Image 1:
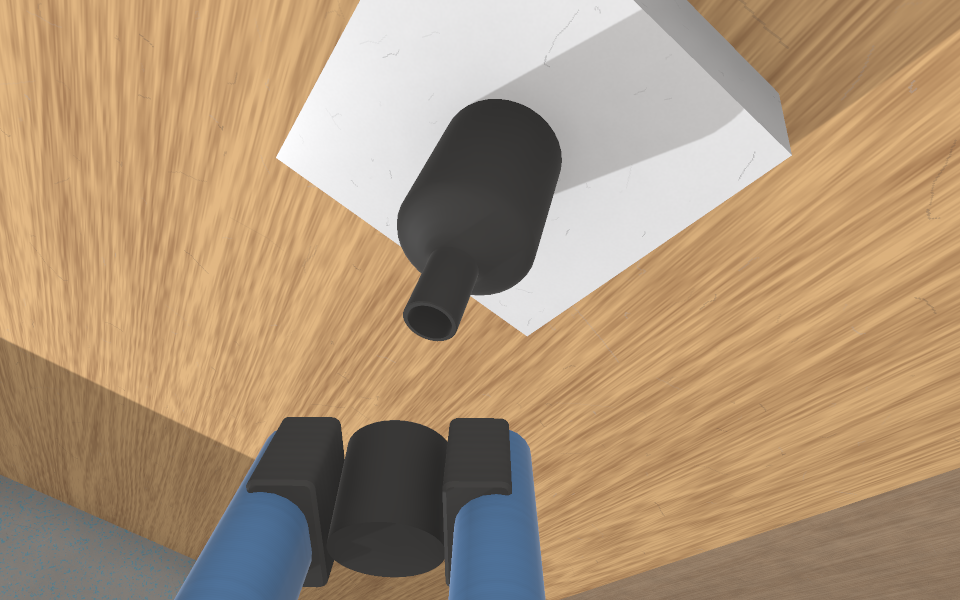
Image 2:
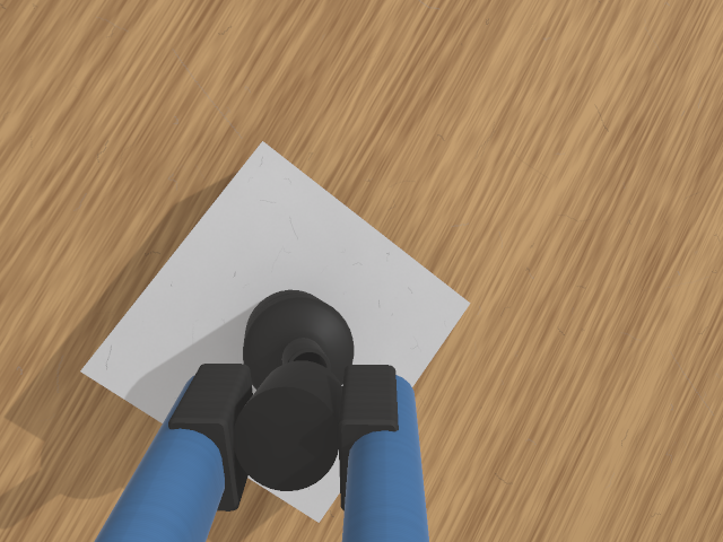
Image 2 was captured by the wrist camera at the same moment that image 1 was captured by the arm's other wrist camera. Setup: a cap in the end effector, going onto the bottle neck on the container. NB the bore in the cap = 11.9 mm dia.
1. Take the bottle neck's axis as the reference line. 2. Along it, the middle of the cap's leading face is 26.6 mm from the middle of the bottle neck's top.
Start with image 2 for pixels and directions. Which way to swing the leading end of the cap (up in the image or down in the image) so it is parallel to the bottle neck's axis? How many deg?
3° down
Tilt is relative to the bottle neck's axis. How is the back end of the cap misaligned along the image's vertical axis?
Tilted down
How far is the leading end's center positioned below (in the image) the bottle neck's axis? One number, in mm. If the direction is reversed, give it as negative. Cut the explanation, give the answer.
0
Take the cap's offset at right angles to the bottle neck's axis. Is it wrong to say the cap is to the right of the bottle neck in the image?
Yes
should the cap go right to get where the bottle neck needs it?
yes
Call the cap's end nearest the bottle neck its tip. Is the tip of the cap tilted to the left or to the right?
The tip is tilted to the right.
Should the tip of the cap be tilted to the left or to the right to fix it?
The tip should be tilted to the left.
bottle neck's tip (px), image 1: x=429, y=322
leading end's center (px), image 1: x=400, y=450
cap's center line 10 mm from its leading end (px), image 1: x=391, y=511
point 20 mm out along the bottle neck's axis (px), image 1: x=391, y=410
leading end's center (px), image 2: x=302, y=403
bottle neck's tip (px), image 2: x=308, y=370
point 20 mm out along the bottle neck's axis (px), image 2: x=319, y=392
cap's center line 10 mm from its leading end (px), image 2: x=292, y=424
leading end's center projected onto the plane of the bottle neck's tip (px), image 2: x=291, y=372
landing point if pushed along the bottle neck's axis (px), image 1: x=449, y=325
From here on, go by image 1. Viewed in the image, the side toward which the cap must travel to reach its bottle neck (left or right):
Left
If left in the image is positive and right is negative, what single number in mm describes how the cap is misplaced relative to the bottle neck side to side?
-4 mm
